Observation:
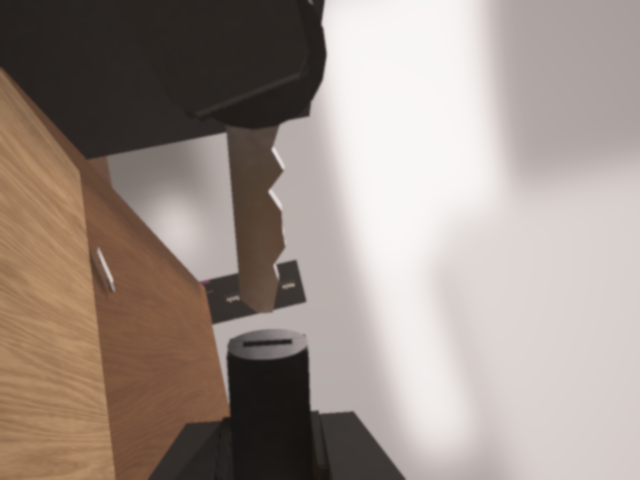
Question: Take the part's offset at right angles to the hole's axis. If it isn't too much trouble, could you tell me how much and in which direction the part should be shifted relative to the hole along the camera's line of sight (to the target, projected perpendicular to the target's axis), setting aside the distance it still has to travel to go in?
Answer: 2.3 mm away from the camera
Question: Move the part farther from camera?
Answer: Yes
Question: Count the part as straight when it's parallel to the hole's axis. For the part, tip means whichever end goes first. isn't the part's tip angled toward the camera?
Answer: no
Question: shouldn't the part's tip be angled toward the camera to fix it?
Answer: yes
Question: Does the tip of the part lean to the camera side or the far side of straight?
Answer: It leans to the far side, by 20.0°.
